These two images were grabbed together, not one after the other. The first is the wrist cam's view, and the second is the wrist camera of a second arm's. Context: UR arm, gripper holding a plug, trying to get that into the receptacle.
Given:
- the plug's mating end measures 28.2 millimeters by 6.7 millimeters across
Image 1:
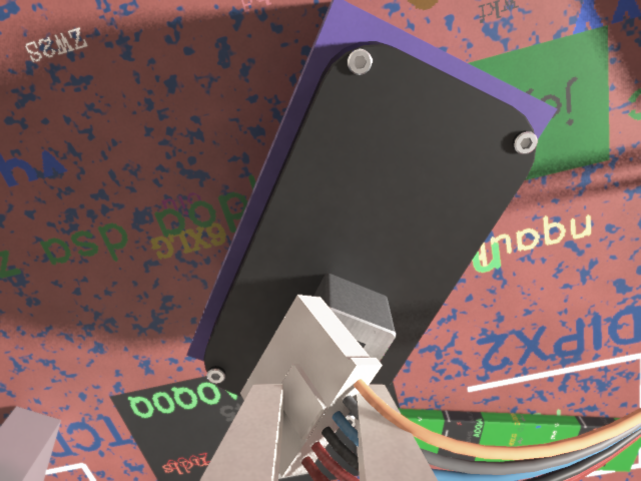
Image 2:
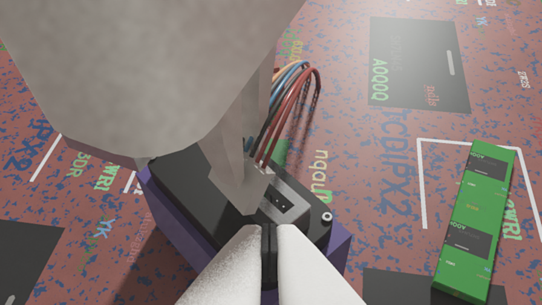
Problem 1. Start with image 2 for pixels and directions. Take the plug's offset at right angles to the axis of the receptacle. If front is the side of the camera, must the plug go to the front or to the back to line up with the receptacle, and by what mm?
To the back, 2.4 mm.
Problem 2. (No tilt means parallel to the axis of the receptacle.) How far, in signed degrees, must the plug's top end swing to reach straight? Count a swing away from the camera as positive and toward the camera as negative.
-22°
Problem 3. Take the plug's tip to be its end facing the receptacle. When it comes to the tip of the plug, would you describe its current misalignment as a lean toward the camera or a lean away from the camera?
Toward
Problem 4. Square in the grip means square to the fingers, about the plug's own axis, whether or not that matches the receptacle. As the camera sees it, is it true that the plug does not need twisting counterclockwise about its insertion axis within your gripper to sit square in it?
No
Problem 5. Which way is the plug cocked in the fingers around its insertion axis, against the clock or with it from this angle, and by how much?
With the clock, 34°
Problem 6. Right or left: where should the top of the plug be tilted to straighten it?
left
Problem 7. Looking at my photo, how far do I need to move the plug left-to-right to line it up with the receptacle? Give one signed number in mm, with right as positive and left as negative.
+16.8 mm
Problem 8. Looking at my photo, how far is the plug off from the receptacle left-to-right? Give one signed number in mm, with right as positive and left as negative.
-16.8 mm
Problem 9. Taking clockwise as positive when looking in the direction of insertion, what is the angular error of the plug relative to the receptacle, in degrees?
5°
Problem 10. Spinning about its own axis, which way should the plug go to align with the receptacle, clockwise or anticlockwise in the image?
It should go anticlockwise.
